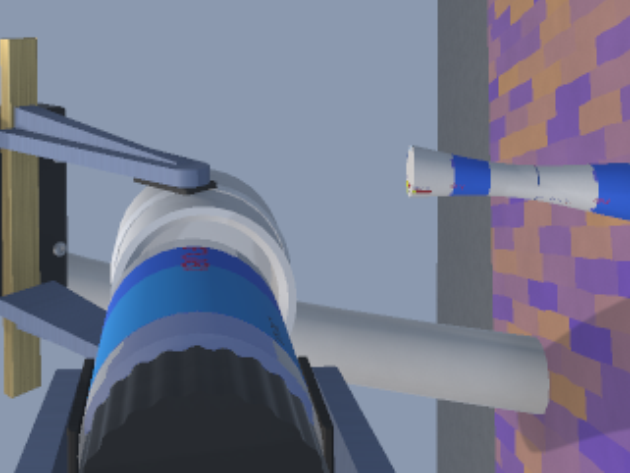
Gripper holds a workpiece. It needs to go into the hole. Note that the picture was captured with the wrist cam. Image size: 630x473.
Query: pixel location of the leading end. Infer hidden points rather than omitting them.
(192, 321)

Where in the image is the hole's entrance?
(203, 300)

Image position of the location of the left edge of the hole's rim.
(127, 306)

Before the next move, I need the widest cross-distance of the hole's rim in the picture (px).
154 px

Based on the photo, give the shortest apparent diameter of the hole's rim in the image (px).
152 px

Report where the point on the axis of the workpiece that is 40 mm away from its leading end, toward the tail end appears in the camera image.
(199, 437)

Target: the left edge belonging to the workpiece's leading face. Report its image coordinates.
(117, 327)

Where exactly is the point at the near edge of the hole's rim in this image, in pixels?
(197, 223)

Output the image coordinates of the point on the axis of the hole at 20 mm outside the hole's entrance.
(207, 337)

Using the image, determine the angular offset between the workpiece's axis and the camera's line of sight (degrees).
23.4°

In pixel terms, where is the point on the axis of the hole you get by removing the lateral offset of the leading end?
(209, 354)

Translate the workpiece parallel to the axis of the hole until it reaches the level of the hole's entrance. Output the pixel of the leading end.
(189, 272)

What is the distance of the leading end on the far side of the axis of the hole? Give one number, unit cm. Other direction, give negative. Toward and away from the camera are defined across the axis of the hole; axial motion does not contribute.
-0.70
